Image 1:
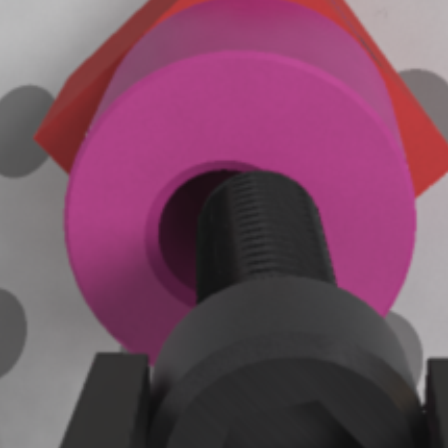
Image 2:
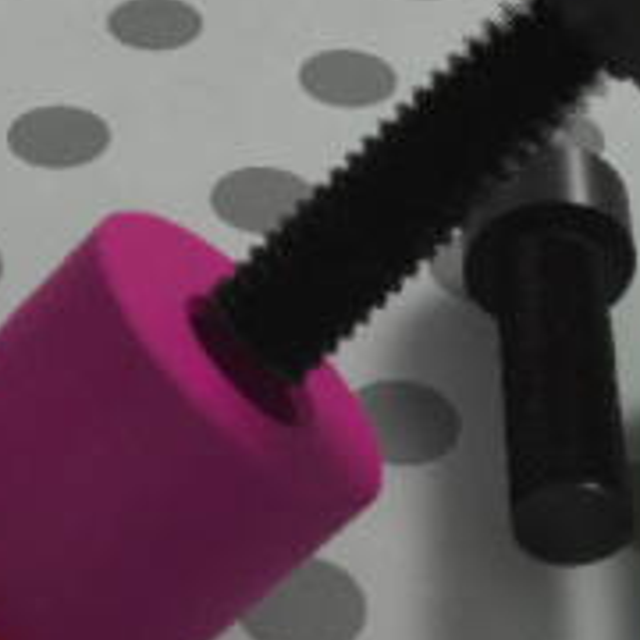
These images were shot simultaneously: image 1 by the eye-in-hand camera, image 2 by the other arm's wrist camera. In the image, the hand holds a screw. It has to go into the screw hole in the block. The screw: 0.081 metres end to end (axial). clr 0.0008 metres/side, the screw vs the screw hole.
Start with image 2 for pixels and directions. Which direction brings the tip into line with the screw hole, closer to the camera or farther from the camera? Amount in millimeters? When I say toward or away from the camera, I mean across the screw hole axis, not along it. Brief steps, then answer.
Image 2: tip at (252, 338), screw hole at (251, 361)
Image 1: tip at (259, 228), screw hole at (224, 239)
Let g be the gap along the axis, d the offset away from image 2's camera, and s the offset downward in image 2
s ≈ -2.3 mm
In image 2 it looks 2.4 mm out along the axis: 0.94 g + 0.33 d = 2.4
In image 1 it looks 5.1 mm across the axis (right is positive): 1.0 d + 0.07 s = 5.1
Solving: g = 0.7 mm, d = 5.3 mm
Answer: Closer, 5.3 mm
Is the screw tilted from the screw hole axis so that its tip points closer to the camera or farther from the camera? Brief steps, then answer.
If it were straight, the screw would be seen about 71° from end-on
It's seen about 75° from end-on
Its back end leans 75 - 71 = 4° farther from the camera, so its tip points closer to the camera
Answer: Closer
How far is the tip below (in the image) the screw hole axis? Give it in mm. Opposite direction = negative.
-2.3
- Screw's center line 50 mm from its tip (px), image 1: (275, 356)
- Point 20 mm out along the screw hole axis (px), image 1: (219, 284)
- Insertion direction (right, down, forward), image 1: [0.07, -0.46, 0.88]
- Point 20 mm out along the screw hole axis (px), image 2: (351, 267)
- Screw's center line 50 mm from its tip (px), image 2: (509, 91)
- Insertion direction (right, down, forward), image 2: [-0.67, 0.64, 0.38]
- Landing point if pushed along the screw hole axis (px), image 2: (249, 341)
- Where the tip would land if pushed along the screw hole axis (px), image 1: (259, 227)
